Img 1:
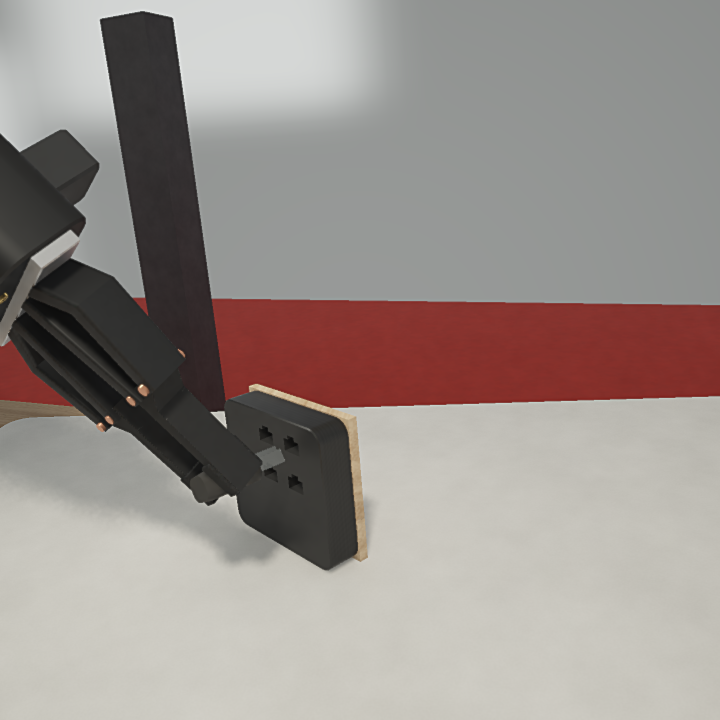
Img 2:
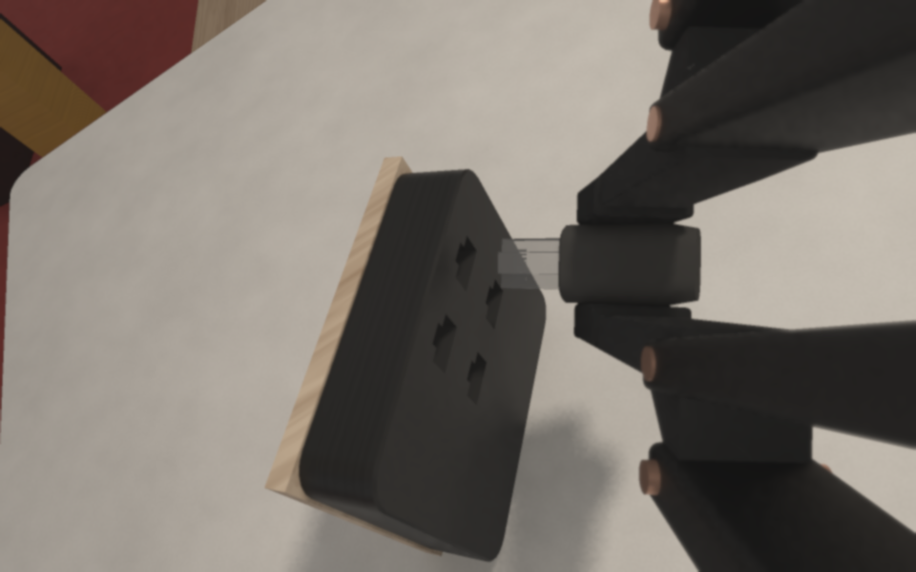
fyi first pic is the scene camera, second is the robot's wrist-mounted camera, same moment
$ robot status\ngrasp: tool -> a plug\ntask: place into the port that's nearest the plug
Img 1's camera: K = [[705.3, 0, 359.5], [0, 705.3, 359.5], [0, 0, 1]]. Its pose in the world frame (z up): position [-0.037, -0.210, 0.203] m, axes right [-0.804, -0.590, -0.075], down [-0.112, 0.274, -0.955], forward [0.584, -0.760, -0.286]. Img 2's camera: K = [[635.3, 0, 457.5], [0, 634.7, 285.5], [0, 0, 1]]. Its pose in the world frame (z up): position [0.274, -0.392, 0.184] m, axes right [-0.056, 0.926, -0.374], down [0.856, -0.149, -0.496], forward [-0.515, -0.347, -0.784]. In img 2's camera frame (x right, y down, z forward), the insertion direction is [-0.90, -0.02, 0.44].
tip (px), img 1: (277, 457)
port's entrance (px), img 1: (291, 447)
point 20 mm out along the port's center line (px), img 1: (258, 460)
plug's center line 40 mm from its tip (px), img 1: (205, 487)
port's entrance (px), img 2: (466, 263)
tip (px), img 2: (505, 264)
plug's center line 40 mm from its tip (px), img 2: (680, 264)
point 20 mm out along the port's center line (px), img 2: (545, 263)
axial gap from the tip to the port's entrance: 9.5 mm
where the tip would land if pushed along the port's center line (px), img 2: (469, 263)
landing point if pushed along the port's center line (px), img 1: (292, 450)
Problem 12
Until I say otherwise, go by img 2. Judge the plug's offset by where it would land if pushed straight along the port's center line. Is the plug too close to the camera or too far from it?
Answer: Too far
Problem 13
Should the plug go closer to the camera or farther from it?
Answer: Closer
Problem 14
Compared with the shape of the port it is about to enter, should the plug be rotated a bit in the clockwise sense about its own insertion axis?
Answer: Yes
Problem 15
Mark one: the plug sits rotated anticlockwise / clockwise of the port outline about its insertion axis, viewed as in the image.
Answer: anticlockwise
